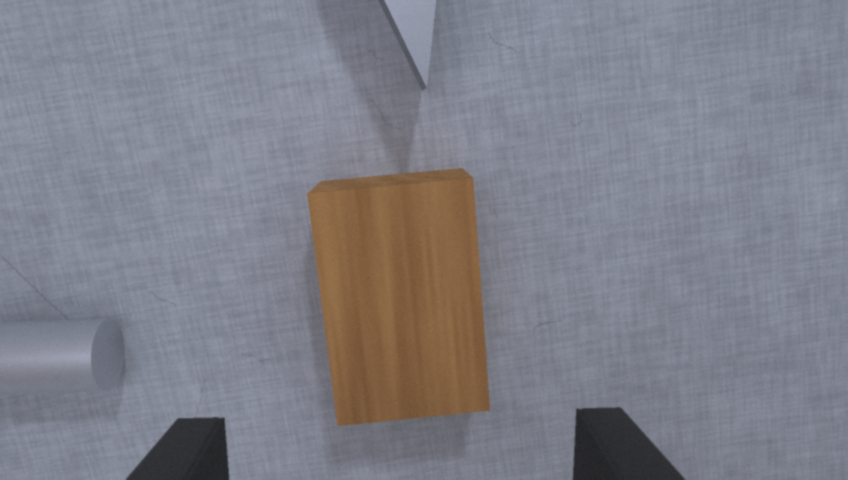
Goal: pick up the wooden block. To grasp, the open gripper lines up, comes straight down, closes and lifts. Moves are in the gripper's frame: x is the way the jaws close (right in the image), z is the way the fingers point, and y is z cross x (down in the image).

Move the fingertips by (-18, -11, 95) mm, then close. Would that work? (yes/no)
no

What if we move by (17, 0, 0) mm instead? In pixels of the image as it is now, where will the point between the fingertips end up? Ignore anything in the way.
(508, 466)

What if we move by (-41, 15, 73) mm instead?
(252, 371)

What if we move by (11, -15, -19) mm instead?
(494, 445)

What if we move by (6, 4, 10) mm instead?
(439, 458)
